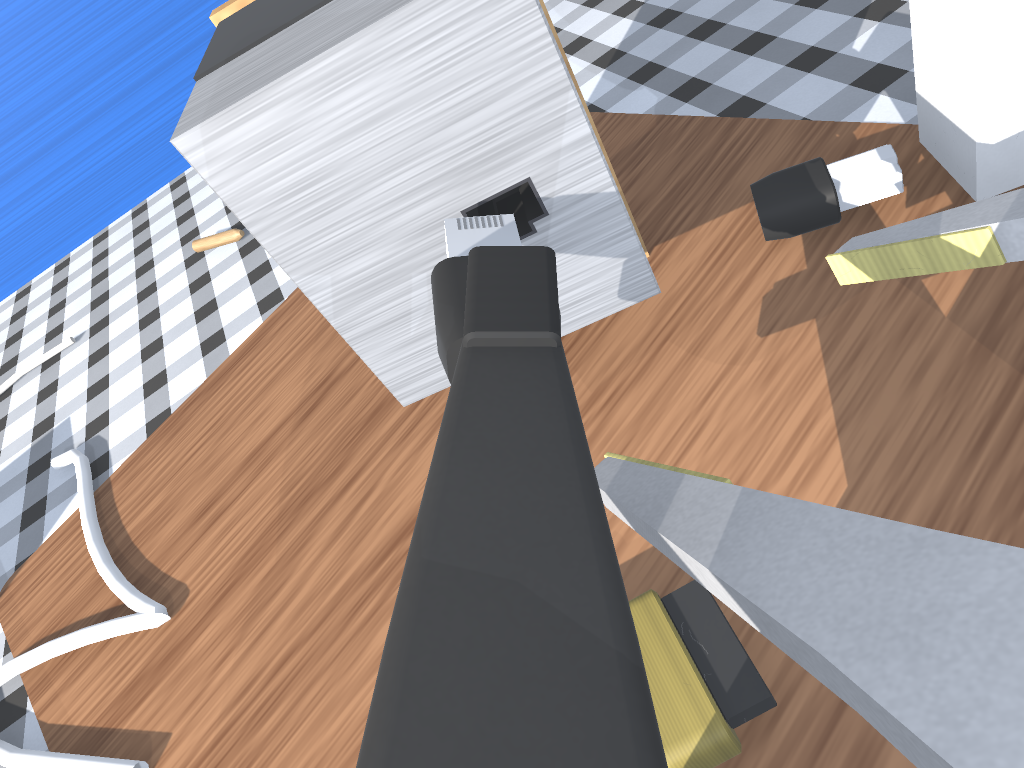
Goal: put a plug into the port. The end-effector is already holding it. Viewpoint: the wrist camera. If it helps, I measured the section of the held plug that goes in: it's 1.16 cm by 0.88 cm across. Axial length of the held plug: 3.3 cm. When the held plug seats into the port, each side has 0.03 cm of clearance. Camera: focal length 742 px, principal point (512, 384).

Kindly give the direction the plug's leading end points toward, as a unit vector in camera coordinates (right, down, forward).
[-0.13, -0.68, 0.72]
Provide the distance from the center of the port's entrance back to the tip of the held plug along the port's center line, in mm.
6.6
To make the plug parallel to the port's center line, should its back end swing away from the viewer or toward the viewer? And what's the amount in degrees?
0 degrees
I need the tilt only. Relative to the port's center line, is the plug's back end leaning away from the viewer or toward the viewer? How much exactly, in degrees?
0 degrees
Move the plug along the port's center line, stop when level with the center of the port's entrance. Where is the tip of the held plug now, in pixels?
(475, 212)
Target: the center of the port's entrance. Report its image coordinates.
(505, 213)
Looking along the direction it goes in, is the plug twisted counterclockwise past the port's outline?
No.
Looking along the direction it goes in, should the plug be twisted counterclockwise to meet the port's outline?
Yes.
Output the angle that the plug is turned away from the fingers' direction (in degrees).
9
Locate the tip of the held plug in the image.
(479, 232)
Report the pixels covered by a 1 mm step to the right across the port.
5.6
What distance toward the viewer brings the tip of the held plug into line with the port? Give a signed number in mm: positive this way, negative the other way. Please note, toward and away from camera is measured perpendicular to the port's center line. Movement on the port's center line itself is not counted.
-1.4
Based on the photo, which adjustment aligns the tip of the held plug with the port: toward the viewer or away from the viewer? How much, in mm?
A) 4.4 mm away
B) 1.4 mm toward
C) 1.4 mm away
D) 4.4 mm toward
C
